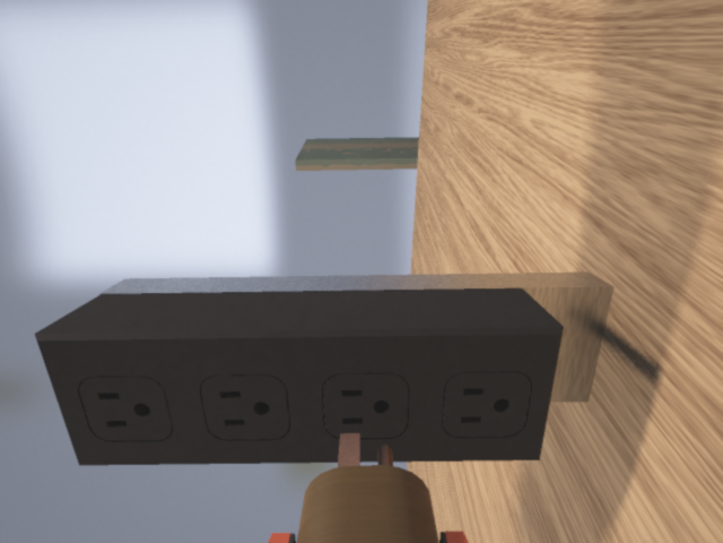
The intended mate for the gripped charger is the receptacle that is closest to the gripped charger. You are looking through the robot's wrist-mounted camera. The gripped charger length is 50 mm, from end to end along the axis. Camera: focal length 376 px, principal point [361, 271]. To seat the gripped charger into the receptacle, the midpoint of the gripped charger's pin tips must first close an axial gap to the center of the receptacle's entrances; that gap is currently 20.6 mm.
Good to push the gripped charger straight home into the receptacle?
Yes. It's lined up and straight, so slide it straight in.
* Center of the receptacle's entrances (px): [365, 407]
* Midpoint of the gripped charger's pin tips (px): [366, 449]
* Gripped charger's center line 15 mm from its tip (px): [366, 490]
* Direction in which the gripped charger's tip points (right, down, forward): [0.00, -0.33, 0.94]
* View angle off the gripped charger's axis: 45 deg
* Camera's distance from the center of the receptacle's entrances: 15.1 cm
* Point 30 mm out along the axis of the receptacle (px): [366, 474]
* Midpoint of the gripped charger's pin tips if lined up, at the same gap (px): [366, 449]
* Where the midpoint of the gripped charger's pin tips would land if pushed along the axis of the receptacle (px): [365, 407]
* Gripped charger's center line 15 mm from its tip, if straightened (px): [367, 490]
